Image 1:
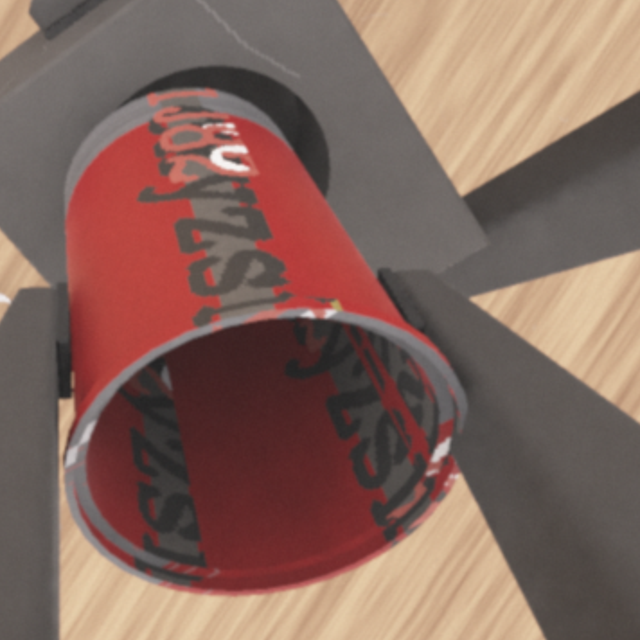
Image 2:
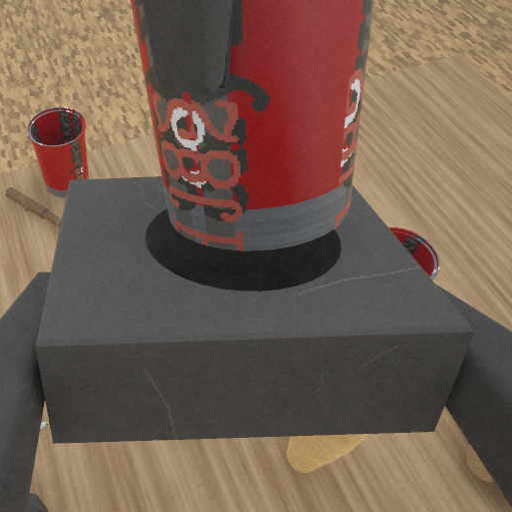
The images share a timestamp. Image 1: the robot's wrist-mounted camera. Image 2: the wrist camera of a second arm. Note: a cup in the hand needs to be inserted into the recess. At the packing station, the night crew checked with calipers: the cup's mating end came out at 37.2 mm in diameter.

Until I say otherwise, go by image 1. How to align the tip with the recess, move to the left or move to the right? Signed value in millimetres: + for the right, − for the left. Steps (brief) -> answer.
Tip at [179, 194], recess at [207, 183]
Gap along the axis ≈ 5.1 mm
Pushed straight in, it lands at [175, 181]
Its miss has a component of 29.6 px to the left
Scale that way ≈ 6.1 px/mm
Offset = 29.6 / 6.1 = 4.9 mm
So: +4.9
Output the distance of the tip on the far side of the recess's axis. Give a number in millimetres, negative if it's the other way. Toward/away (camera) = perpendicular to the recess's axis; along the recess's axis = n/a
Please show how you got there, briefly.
Image 1: tip at [179, 194], recess at [207, 183]
Image 2: tip at [255, 205], recess at [240, 235]
Let g be the gap along the axis, d the offset away from image 1's camera, and s the offset to the right in image 1
s ≈ -4.9 mm
In image 1 it looks 0.1 mm out along the axis: 0.44 g + 0.9 d + 0.03 s = 0.1
In image 2 it looks 6.7 mm out along the axis: 0.87 g + 0.05 d - 0.49 s = 6.7
Solving: g = 5.1 mm, d = -2.2 mm
So: -2.2
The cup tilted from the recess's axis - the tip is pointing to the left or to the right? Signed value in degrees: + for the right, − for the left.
-1
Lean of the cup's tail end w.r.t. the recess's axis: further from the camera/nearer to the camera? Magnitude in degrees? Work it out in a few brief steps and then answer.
If it were straight, the cup would be seen about 26° from end-on
It's seen about 33° from end-on
Its tail end leans 33 - 26 = 7° further from the camera, so its tip points nearer to the camera
So: 7° further
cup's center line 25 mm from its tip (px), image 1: [207, 285]
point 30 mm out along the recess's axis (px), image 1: [237, 272]
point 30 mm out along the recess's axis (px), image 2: [252, 92]
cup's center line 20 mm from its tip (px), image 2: [252, 112]
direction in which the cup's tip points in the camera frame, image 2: [0.16, 0.83, 0.53]
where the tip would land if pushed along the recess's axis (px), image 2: [253, 225]
